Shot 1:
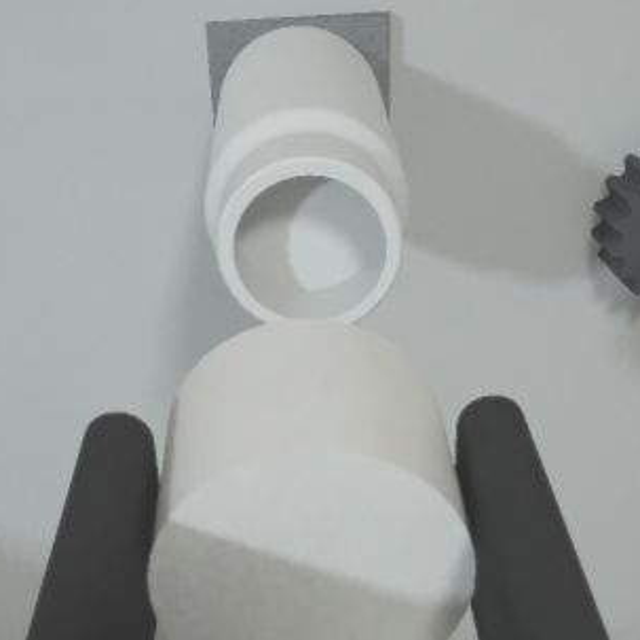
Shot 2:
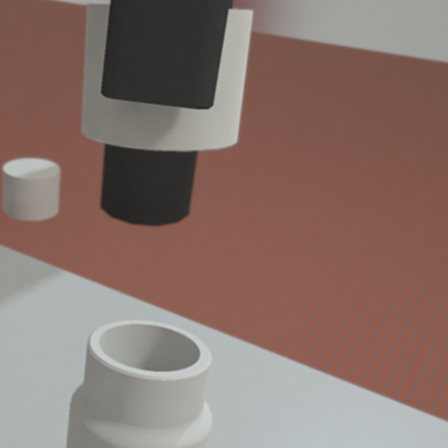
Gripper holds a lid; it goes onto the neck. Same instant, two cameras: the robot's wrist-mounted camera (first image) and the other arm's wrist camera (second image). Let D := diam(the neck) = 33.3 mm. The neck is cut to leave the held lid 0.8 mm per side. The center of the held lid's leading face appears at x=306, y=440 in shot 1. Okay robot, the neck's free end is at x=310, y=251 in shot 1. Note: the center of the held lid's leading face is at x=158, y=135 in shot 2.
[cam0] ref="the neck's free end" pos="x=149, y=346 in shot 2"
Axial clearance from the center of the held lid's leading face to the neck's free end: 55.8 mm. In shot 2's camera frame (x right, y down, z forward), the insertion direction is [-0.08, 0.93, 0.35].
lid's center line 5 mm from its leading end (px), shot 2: x=160, y=114
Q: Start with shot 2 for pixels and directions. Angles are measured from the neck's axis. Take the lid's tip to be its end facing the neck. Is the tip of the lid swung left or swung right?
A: It's swung right.
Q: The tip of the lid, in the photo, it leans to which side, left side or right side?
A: right
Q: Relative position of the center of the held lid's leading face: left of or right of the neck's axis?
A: left
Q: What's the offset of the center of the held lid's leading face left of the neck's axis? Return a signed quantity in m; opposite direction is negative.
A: +0.0045
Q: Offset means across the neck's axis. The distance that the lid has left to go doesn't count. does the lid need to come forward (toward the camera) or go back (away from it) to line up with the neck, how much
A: forward, 2.6 mm
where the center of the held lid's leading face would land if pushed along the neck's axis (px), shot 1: x=298, y=276
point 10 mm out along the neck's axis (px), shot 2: x=153, y=312
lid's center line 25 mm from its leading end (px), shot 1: x=311, y=559
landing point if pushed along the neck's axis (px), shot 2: x=133, y=339
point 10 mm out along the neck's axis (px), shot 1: x=311, y=273
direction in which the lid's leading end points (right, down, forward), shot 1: [-0.06, -0.59, 0.81]
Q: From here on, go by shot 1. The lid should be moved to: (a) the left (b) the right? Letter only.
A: b
